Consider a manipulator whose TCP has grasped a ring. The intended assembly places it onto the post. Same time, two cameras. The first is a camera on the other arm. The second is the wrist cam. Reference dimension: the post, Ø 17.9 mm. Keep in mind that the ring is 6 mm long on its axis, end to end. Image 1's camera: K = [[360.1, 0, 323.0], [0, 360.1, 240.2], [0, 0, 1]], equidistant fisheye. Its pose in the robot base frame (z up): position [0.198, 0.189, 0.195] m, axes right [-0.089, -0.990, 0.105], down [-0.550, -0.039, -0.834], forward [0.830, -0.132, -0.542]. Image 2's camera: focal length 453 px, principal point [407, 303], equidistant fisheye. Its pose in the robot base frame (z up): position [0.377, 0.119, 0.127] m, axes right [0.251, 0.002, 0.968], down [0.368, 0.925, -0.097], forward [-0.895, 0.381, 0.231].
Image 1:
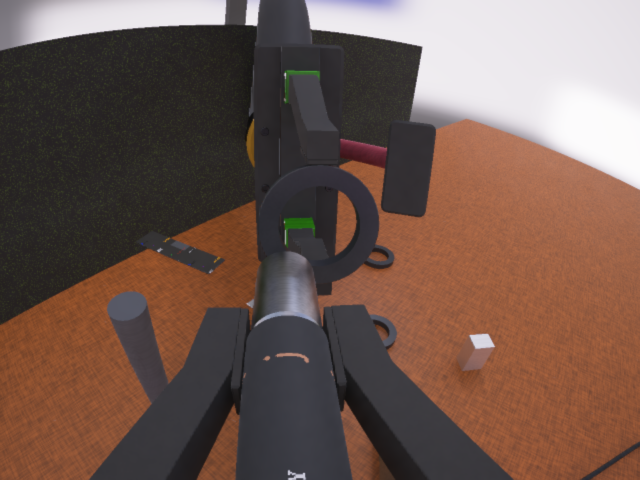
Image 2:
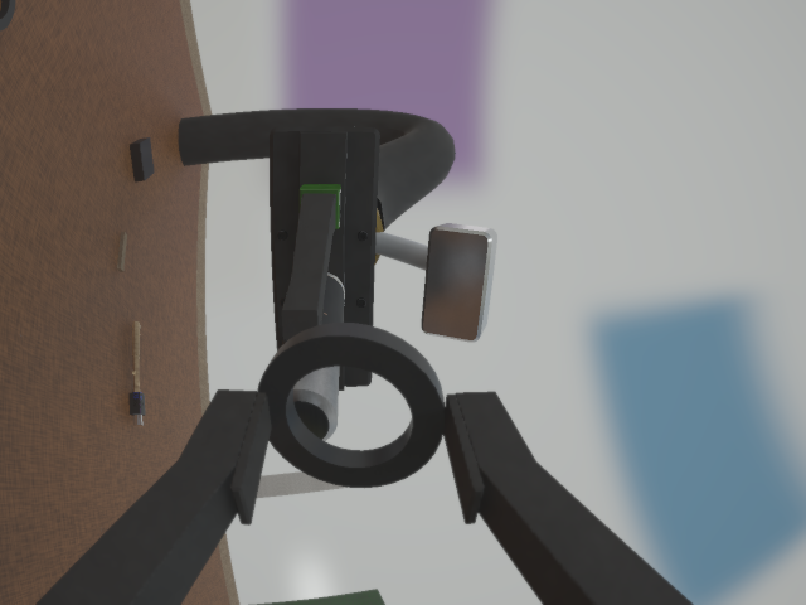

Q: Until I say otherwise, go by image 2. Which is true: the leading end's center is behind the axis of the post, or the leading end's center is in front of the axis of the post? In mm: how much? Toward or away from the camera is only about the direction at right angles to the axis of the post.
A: in front, 12.3 mm
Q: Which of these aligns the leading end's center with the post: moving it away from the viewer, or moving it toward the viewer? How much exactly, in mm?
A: away, 12.3 mm
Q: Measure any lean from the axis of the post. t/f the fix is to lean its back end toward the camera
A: true
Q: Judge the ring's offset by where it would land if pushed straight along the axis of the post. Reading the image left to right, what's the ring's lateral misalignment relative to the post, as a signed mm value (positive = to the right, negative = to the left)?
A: +11.4 mm
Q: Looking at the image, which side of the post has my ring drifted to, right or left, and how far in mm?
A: Right, 11.4 mm
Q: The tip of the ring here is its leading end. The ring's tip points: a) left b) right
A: b
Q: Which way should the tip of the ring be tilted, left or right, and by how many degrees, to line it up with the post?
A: Left, 9 degrees
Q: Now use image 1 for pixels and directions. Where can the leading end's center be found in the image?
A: [319, 227]
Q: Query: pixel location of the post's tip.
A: [285, 273]
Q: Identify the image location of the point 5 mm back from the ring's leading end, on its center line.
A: [317, 223]
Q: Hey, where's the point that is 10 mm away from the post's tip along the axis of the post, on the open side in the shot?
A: [285, 258]
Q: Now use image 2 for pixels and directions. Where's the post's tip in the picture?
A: [301, 424]
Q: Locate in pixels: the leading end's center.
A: [352, 404]
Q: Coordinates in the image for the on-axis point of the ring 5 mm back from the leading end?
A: [348, 418]
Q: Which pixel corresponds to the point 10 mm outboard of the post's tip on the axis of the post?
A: [297, 450]
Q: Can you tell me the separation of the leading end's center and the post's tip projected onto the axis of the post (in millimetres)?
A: 7.4 mm
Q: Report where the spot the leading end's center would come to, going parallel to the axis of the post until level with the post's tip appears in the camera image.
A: [352, 386]
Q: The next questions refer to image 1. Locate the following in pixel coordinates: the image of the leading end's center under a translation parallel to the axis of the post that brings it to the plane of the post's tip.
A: [321, 237]
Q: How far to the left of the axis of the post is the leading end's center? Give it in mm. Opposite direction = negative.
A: -12.5
